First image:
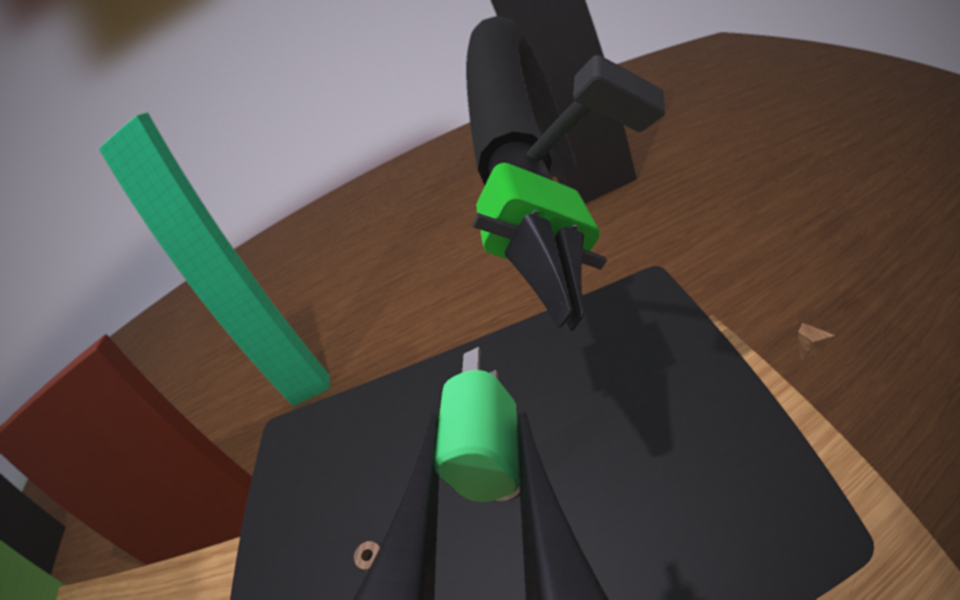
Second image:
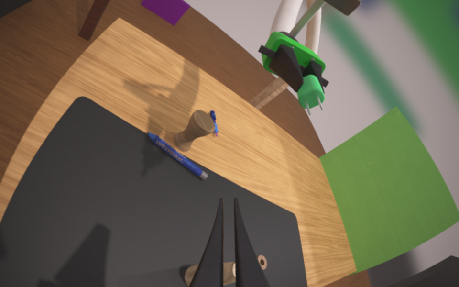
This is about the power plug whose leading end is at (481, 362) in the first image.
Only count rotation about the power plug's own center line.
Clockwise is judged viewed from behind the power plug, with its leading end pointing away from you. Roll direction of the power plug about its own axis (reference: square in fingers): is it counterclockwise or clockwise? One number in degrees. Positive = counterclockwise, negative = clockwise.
+31
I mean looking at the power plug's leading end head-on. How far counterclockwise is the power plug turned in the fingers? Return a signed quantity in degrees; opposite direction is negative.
-31
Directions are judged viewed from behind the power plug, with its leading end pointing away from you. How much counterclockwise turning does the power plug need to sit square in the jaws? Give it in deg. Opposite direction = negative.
-31
